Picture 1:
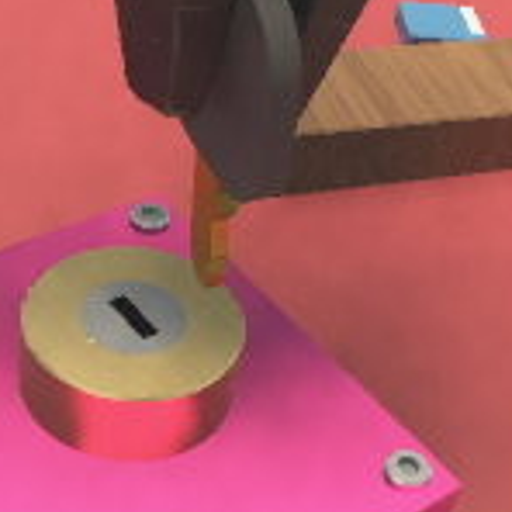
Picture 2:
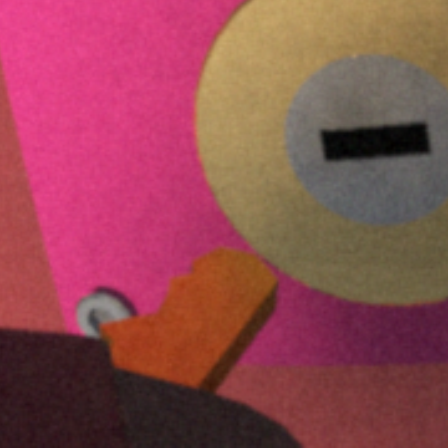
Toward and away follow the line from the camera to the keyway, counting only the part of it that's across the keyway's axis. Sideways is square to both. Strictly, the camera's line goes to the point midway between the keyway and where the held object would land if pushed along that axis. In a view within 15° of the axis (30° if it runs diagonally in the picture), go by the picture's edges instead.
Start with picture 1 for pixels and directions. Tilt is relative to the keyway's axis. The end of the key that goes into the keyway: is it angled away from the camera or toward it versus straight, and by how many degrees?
Away from the camera, 2°

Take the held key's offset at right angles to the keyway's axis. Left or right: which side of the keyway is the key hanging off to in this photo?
right

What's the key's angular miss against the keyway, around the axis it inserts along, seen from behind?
14 degrees clockwise

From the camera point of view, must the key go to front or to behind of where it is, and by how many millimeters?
To behind, 3.2 mm

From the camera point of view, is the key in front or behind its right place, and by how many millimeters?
In front, 3.2 mm

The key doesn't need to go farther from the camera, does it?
Yes, it does.

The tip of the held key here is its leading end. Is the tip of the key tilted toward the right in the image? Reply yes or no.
yes
